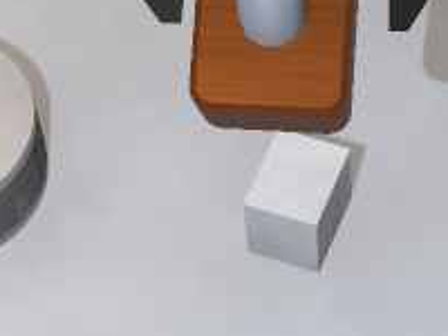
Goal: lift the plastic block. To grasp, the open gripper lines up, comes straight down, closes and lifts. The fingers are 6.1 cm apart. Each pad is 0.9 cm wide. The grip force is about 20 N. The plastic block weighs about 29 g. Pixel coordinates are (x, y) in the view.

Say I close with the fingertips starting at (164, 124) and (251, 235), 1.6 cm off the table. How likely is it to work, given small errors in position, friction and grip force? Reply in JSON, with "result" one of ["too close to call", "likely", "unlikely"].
{"result": "unlikely"}
